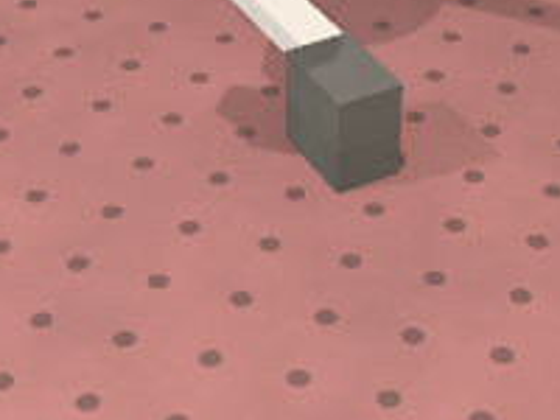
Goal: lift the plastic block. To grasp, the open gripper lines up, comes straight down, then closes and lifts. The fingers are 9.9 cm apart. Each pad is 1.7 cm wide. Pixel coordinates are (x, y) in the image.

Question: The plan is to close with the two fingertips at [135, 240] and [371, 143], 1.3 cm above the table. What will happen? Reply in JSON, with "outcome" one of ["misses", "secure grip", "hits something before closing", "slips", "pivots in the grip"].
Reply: {"outcome": "hits something before closing"}
